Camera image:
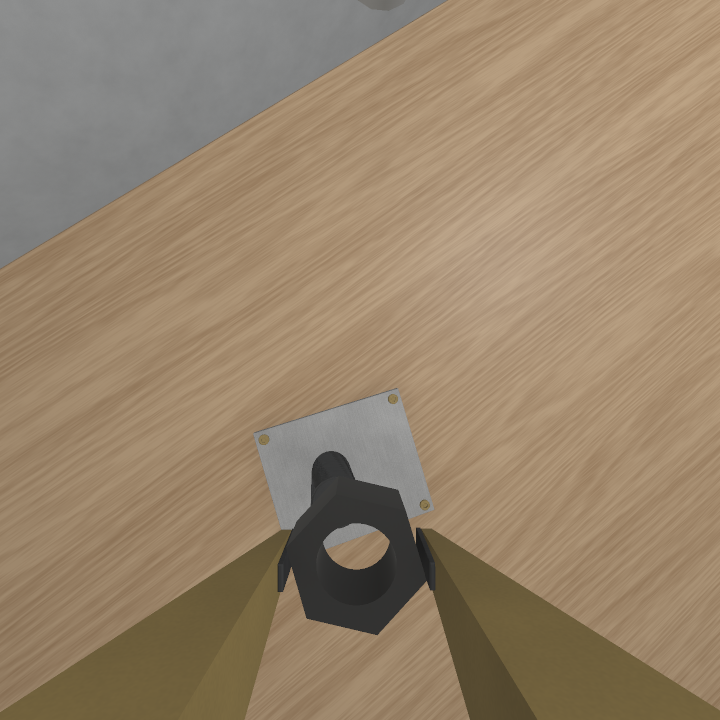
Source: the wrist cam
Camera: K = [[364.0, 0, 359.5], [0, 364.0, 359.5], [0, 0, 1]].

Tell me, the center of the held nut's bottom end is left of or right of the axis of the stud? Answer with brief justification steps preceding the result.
Leading end at [356, 534], stud at [336, 503]
Gap along the axis ≈ 34.9 mm
Pushed straight on, it lands at [347, 502]
Its miss has a component of 11.0 px right
Scale that way ≈ 2.21 px/mm
Offset = 11.0 / 2.21 = 5.0 mm
So: Right
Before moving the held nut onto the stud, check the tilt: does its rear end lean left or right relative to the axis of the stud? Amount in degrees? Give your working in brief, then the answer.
Leading end at [356, 534]
20 mm back along its center line: [356, 563]
If it were straight, that would be at [363, 562]
The difference has a component of 7.4 px left
At about 3.28 px/mm, that's 7.4 / 3.28 = 2.3 mm
Its rear end leans asin(2.3 / 20) = 7° that way, so its leading end points right
So: 7° left
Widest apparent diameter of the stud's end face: 49 px
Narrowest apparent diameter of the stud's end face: 47 px
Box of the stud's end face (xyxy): [312, 479, 360, 527]
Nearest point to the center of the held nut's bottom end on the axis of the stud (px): [342, 536]
